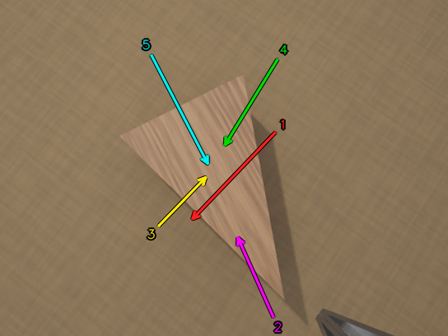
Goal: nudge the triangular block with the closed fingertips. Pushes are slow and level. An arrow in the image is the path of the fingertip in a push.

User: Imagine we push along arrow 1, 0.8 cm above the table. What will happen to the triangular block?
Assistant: It slides, and turns clockwise by about 30° (seen from above).
